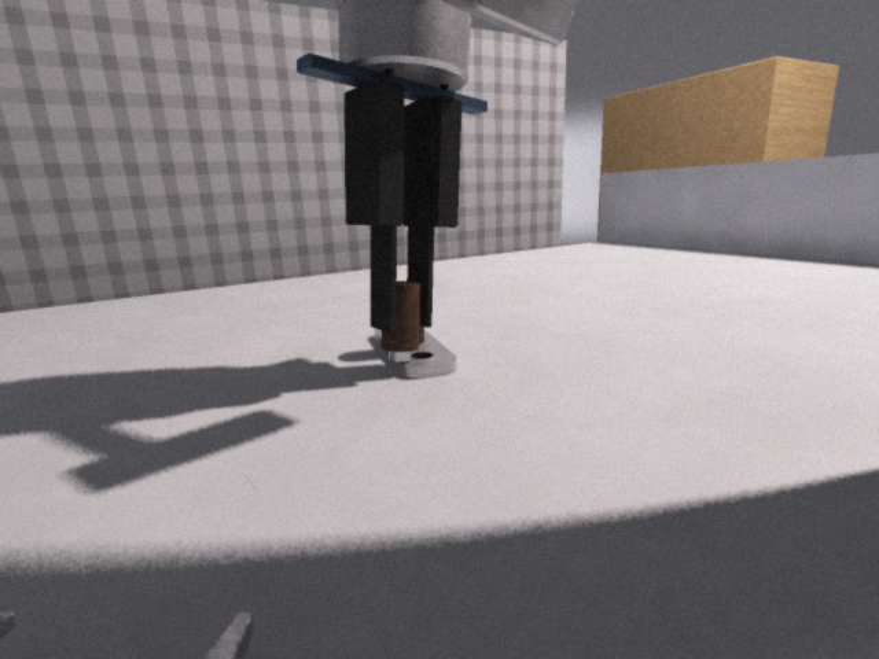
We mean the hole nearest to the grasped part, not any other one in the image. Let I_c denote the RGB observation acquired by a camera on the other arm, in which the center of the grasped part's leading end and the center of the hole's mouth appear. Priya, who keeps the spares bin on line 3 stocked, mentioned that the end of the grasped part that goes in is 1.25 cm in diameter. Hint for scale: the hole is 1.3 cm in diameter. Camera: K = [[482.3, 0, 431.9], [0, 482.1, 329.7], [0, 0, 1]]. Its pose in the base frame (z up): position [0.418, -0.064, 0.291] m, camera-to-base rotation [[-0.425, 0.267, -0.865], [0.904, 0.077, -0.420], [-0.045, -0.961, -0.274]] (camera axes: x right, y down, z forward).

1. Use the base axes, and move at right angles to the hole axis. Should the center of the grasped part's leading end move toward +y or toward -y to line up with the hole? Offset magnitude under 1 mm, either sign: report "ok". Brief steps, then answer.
Move to the right ≈ 12.5 mm, along [-0.48, 0.88, 0.00]
Move further from the camera ≈ 5.9 mm, along [-0.88, -0.48, 0.00]
y: 12.5 × 0.88 + 5.9 × -0.48 = 8.2 mm
So: +y
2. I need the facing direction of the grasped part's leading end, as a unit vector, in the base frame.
[0.09, -0.04, -1.00]
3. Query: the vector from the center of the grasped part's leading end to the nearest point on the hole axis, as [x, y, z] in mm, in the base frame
[-11.2, 8.2, 0.0]
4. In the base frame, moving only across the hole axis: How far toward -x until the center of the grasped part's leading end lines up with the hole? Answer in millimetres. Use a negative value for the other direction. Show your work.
Move to the right ≈ 12.5 mm, along [-0.48, 0.88, 0.00]
Move further from the camera ≈ 5.9 mm, along [-0.88, -0.48, 0.00]
x: 12.5 × -0.48 + 5.9 × -0.88 = -11.2 mm
So: 11.2
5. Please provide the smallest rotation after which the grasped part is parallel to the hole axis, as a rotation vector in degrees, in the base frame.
[2, 5, 0]
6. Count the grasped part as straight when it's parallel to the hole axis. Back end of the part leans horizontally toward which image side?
Right
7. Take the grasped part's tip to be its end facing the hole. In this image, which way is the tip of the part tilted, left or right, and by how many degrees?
Left, 4 degrees
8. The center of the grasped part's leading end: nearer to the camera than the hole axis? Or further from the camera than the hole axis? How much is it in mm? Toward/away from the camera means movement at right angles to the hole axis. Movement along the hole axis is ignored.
Unclear from this view: somewhere between 9.0 mm nearer and 1.0 mm further. A closer look or another angle would help.
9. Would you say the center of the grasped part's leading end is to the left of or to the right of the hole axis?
left
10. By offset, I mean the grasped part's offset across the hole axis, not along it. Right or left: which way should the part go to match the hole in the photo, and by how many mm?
Right, 12.5 mm
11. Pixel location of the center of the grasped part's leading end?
[399, 358]
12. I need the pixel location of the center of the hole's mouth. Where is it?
[422, 355]
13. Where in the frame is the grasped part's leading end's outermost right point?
[410, 359]
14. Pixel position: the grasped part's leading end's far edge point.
[400, 356]
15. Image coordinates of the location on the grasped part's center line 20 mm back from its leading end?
[400, 323]
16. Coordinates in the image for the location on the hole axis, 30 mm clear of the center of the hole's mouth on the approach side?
[419, 304]
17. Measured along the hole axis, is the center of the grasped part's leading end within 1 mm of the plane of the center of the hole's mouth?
yes
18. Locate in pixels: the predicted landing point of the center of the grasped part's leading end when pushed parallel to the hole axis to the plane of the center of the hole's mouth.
[400, 360]
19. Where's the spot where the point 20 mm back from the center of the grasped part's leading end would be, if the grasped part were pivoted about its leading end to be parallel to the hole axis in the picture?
[397, 324]
